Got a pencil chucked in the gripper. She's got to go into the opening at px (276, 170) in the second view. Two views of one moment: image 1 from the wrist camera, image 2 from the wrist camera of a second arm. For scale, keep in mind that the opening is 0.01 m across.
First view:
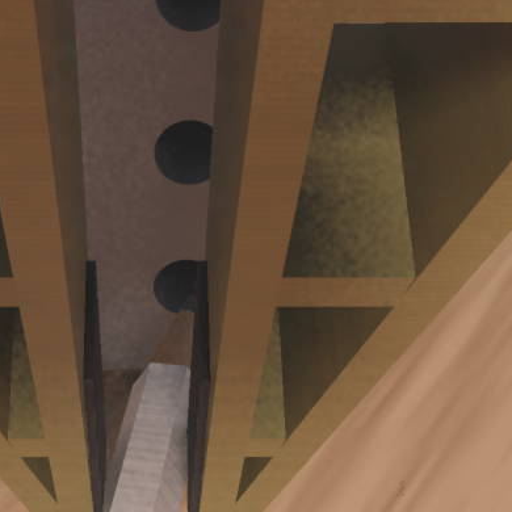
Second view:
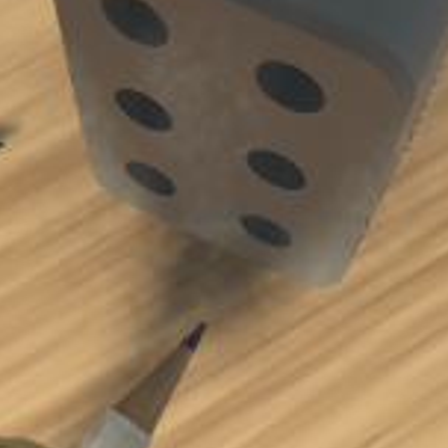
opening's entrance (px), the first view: (189, 153)
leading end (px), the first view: (192, 296)
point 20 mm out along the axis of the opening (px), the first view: (193, 227)
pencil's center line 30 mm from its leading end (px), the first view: (154, 446)
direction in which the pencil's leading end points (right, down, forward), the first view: [0.17, -0.66, 0.73]
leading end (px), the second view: (205, 323)
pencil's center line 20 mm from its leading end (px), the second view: (128, 427)
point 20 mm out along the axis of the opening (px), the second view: (218, 282)
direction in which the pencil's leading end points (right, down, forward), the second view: [0.58, -0.79, 0.17]
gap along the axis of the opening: 24 mm
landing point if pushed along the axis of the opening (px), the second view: (271, 193)
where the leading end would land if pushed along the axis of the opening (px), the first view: (187, 202)
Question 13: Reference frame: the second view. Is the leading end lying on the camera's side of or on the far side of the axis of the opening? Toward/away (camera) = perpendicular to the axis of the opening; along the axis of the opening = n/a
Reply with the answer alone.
far side
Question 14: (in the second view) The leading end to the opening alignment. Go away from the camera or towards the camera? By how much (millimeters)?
towards, 8 mm
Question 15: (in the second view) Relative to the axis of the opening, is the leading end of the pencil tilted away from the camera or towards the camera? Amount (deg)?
towards, 2.1 deg
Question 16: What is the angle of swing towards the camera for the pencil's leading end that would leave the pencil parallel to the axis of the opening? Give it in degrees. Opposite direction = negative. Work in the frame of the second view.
-2.1
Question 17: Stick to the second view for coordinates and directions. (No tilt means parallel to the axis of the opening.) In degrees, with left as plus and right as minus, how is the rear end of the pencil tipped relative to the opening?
+9.5°
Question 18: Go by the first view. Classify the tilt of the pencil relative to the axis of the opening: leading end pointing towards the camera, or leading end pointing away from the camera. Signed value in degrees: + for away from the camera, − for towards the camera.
0.0
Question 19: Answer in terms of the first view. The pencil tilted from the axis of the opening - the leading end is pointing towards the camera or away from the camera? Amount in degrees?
0.0 deg
